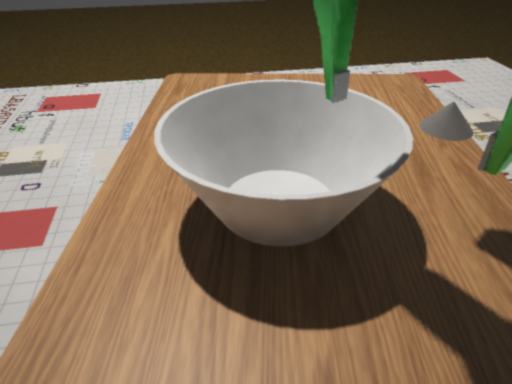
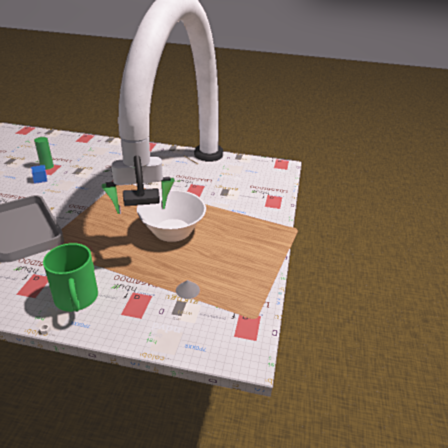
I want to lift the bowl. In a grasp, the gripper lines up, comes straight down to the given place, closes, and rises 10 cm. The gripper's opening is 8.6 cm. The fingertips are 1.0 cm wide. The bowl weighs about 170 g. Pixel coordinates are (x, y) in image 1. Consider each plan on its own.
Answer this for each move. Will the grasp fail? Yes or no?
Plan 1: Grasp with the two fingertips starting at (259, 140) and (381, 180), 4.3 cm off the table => Yes
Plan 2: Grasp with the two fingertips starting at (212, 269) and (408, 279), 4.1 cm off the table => Yes
